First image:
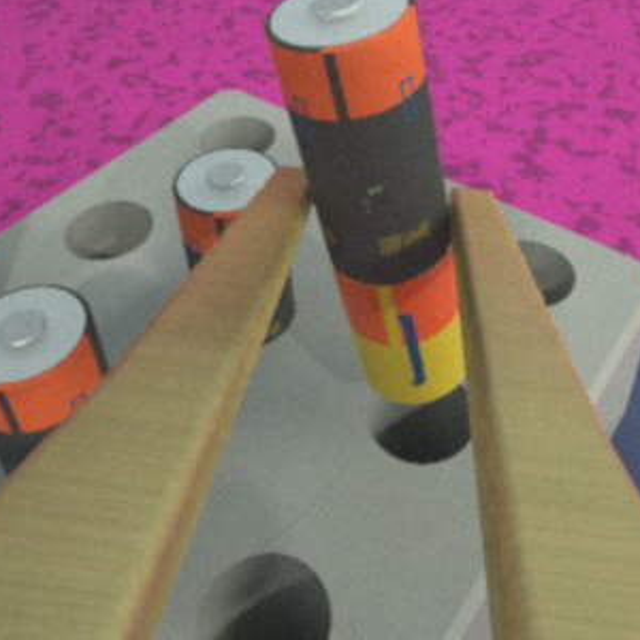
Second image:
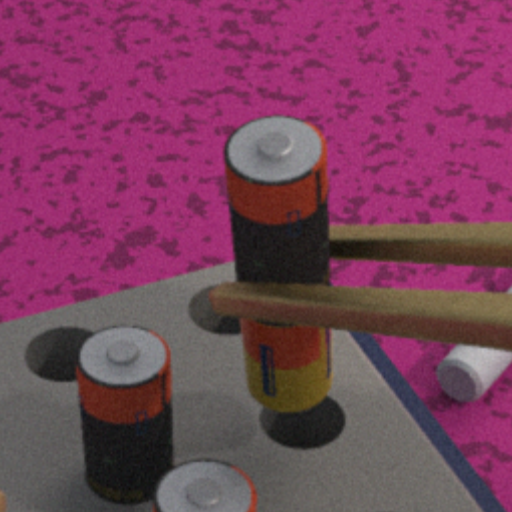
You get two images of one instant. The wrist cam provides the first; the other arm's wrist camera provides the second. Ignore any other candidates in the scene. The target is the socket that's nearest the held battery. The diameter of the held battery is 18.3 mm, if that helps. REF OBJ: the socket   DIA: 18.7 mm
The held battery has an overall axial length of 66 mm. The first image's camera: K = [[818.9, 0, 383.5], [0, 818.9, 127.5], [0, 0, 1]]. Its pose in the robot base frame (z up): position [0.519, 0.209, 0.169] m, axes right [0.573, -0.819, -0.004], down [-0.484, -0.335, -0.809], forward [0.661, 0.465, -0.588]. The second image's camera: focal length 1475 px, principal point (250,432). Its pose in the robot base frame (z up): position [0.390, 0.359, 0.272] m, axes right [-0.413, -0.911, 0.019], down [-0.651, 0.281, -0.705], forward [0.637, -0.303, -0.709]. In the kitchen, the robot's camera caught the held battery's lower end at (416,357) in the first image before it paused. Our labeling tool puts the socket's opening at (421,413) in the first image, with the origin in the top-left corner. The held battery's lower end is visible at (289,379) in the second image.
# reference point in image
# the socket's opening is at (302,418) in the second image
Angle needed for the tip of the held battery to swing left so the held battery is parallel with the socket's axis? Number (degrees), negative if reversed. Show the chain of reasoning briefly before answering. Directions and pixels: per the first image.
Tip at (416,357)
50 mm back along its center line: (361,111)
If it were straight, that would be at (423,106)
The difference has a component of 61.9 px left
At about 7.76 px/mm, that's 61.9 / 7.76 = 8.0 mm
Its tail end leans asin(8.0 / 50) = 9° that way, so its tip points right
Answer: 9

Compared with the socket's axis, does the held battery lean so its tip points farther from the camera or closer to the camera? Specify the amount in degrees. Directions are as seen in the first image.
1° farther

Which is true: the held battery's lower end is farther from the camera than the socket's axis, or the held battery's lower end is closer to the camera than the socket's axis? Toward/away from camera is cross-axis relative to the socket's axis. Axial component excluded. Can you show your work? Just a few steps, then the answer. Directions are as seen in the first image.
The first image: tip at (416,357), socket at (421,413)
The second image: tip at (289,379), socket at (302,418)
Let g be the gap along the axis, d the offset away from the first image's camera, and s the offset to the right in the first image
s ≈ -1.2 mm
In the first image it looks 8.8 mm out along the axis: 0.57 g + 0.82 d + 0.01 s = 8.8
In the second image it looks -3.2 mm across the axis (right is positive): -0.86 d + 0.51 s = -3.2
Solving: g = 11.1 mm, d = 3.0 mm
Answer: Farther

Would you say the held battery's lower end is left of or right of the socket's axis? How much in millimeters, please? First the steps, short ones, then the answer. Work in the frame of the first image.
Tip at (416,357), socket at (421,413)
Gap along the axis ≈ 11.0 mm
Pushed straight in, it lands at (414,398)
Its miss has a component of 7.1 px left
Scale that way ≈ 5.86 px/mm
Offset = 7.1 / 5.86 = 1.2 mm
Answer: 1.2 mm left
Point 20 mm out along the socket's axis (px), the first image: (424,336)
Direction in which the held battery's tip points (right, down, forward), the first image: [0.16, 0.80, 0.58]
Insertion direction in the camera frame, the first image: [0.00, 0.81, 0.59]
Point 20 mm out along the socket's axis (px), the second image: (306,350)
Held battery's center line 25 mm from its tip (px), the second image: (284,300)
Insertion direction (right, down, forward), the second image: [-0.02, 0.71, 0.71]
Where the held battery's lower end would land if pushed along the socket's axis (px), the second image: (287,416)

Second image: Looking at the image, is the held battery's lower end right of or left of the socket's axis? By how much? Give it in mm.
3.2 mm left

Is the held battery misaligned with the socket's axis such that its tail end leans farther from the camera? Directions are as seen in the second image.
No

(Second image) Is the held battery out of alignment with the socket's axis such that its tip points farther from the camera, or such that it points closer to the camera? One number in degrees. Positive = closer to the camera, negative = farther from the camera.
-8
